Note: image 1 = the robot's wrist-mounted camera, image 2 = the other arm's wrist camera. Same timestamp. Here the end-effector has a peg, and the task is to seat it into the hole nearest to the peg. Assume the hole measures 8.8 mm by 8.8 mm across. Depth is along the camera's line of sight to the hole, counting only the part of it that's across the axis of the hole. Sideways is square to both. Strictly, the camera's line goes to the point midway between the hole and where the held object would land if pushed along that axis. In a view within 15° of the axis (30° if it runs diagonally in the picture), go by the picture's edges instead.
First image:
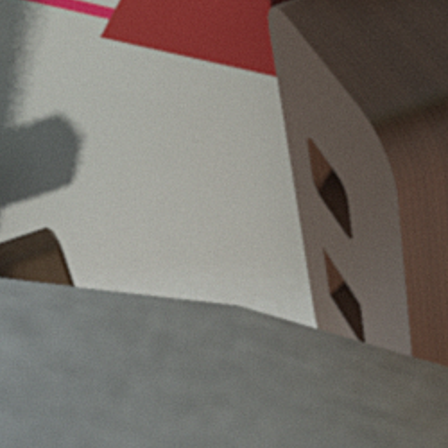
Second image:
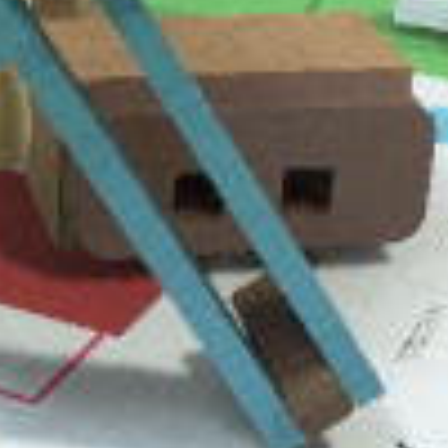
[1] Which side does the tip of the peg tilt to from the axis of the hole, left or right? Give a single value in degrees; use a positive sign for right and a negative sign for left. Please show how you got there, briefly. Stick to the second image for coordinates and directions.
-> Tip at [261, 300]
30 mm back along its center line: [320, 407]
If it were straight, that would be at [325, 407]
The difference has a component of 4.9 px left
At about 7.36 px/mm, that's 4.9 / 7.36 = 0.7 mm
Its rear end leans asin(0.7 / 30) = 1° that way, so its tip points right
Final answer: 1
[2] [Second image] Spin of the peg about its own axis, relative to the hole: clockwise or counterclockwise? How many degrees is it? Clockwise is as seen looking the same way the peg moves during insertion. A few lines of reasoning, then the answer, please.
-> Across its tip, its midline runs from [241, 312] to [282, 287]
Matched to the hole, that would run from [238, 301] to [284, 299]
So it's rolled about 33° counterclockwise
Final answer: 33° counterclockwise
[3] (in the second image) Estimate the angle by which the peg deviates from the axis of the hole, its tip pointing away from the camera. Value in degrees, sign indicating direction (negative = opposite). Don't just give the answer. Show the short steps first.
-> If it were straight, the peg would be seen about 34° from end-on
It's seen about 33° from end-on
Its rear end leans 34 - 33 = 1° towards the camera, so its tip points away from the camera
Final answer: 1
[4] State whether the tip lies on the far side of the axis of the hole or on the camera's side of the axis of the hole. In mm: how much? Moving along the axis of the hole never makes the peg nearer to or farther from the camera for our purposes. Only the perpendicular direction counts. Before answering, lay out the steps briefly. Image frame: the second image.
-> The second image: tip at [261, 300], hole at [199, 197]
The first image: tip at [66, 267], hole at [329, 187]
Let g be the gap along the axis, d the offset away from the second image's camera, and s the offset to the right in the second image
s ≈ 0.0 mm
In the second image it looks 18.0 mm out along the axis: 0.51 g + 0.86 d = 18.0
In the first image it looks 28.2 mm out along the axis: 0.97 g + 0.23 d + 0.08 s = 28.2
Solving: g = 28.1 mm, d = 4.3 mm
Final answer: 4.3 mm to the far side
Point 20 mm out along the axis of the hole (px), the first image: [146, 252]
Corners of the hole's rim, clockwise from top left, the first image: [305, 130], [346, 187], [354, 246], [313, 188]
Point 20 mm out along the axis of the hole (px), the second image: [233, 254]
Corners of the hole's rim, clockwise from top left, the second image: [175, 173], [227, 171], [223, 220], [171, 222]
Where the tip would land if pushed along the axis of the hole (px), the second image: [211, 216]
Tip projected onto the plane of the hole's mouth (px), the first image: [315, 179]
